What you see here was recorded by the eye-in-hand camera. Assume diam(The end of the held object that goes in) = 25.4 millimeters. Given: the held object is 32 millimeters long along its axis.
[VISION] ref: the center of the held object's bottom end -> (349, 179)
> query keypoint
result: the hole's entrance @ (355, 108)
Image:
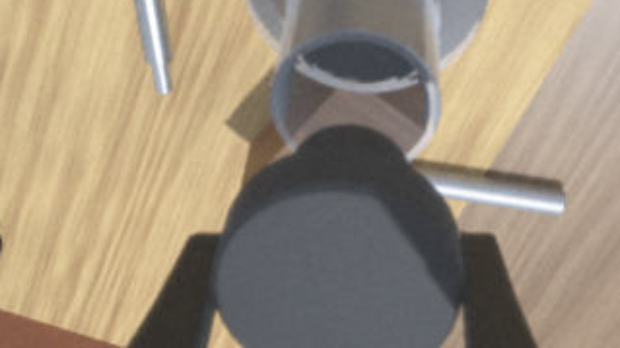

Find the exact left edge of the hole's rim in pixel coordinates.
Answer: (279, 100)
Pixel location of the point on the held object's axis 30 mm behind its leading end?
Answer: (338, 286)
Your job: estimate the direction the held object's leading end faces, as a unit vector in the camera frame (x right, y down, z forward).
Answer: [0.00, -0.54, 0.84]
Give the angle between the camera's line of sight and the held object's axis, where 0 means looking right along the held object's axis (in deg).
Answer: 30.5°
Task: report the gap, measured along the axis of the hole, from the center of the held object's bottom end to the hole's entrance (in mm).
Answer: 13 mm
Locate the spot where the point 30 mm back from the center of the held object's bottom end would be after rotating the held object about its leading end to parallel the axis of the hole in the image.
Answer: (338, 301)
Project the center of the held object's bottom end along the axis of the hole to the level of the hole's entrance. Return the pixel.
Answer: (353, 137)
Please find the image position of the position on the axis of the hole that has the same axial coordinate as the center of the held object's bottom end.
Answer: (351, 149)
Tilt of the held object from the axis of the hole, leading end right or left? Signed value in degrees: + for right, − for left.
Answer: +0.5
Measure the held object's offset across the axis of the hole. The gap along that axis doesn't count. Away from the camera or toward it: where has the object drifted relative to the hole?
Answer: Away from it
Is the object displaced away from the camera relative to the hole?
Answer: Yes
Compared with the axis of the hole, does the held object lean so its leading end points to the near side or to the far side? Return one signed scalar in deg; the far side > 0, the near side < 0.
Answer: +5.2
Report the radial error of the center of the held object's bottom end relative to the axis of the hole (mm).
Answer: 6 mm
